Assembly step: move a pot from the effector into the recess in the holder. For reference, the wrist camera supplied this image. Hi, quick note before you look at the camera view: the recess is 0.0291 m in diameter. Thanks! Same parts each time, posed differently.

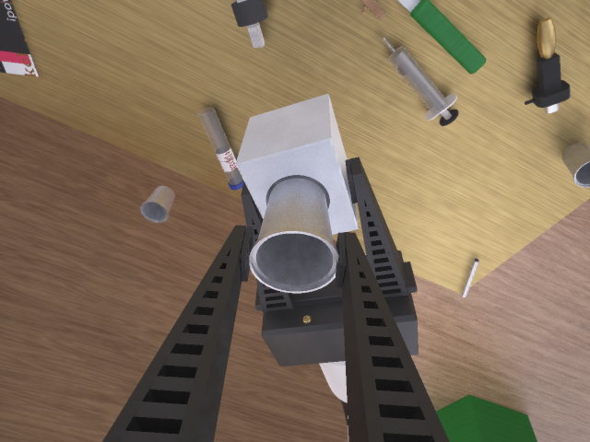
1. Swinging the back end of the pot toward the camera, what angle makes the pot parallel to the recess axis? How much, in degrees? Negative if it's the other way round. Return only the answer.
0.4
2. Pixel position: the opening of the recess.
(297, 201)

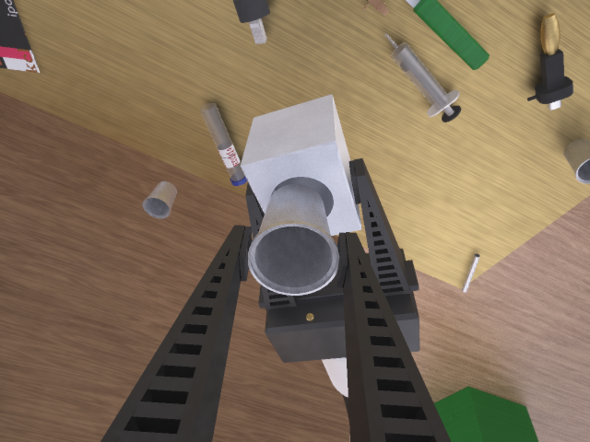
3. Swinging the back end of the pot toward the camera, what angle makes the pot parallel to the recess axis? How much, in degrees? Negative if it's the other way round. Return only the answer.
-8.9
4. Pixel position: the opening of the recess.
(301, 202)

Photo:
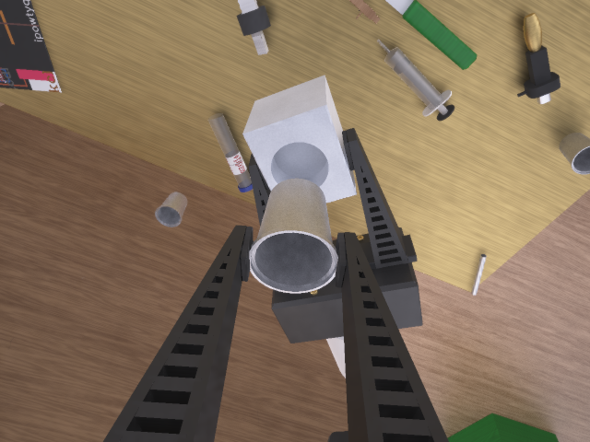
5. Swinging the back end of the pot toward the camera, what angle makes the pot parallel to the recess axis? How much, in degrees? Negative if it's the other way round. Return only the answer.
3.3
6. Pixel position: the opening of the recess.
(299, 168)

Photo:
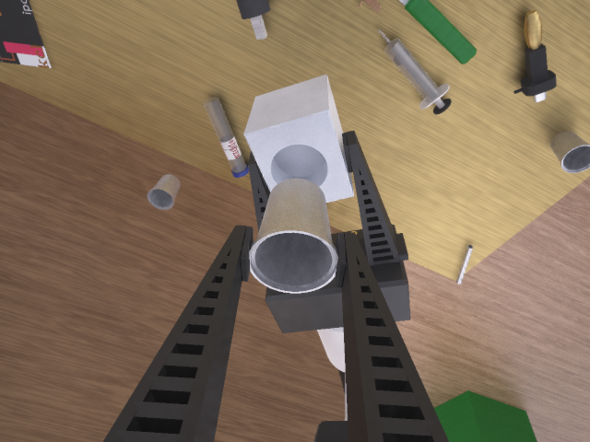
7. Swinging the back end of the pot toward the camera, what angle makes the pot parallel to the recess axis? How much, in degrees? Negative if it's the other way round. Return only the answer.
0.0
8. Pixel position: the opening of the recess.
(299, 170)

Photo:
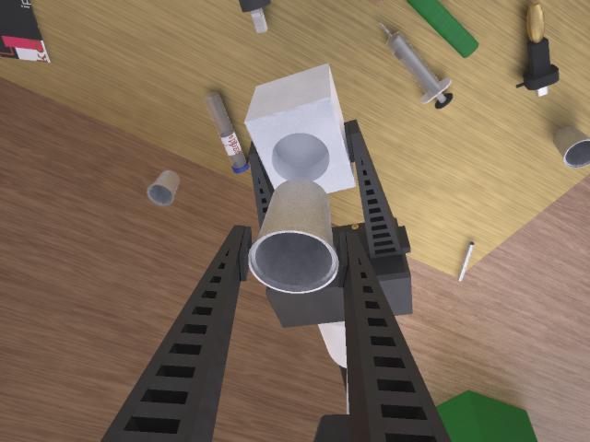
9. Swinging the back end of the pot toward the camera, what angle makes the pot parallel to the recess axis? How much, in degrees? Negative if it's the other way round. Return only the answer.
0.0
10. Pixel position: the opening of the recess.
(300, 159)

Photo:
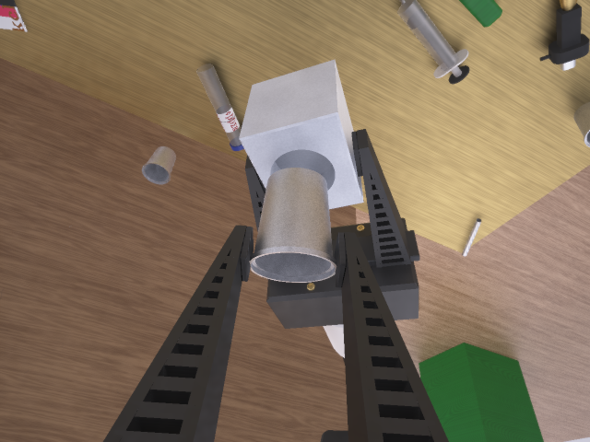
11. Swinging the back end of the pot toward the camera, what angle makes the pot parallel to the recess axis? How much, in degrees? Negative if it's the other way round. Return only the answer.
15.0
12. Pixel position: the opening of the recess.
(302, 176)
